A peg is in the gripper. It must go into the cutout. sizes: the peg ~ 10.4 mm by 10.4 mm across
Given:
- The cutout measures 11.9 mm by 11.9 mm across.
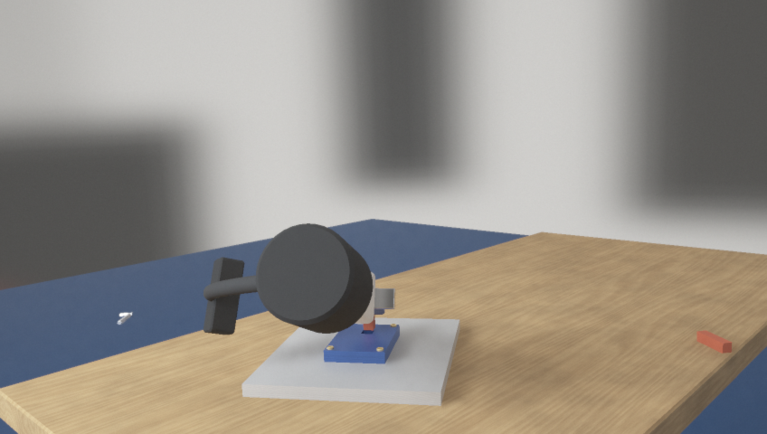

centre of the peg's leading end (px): (369, 328)
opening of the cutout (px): (367, 332)
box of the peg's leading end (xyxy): [363, 327, 375, 330]
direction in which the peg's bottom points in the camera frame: [0.04, 0.99, 0.13]
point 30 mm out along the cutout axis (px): (366, 304)
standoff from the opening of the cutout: 2.4 mm
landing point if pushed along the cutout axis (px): (369, 331)

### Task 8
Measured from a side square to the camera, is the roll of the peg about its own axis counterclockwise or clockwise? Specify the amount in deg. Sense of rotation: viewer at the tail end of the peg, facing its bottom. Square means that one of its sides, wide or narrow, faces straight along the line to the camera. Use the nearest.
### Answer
Hard to tell from this view: somewhere between 34° clockwise and 12° counterclockwise. I'd look again from closer, or from another side.

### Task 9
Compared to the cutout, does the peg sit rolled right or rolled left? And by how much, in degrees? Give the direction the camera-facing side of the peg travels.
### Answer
Can't tell exactly from this view: probably between 36° left and 11° right. I'd look again from closer, or from another side.

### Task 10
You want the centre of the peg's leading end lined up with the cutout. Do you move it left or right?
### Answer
left

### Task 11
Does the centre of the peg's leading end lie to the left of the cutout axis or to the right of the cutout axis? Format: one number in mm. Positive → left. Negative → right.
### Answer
-2.1

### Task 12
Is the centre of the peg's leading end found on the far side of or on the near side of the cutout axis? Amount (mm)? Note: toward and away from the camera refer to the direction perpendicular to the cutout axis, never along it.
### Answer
Can't tell exactly from this view: somewhere between 8.0 mm to the near side and 6.0 mm to the far side. I'd look again from closer, or from another side.
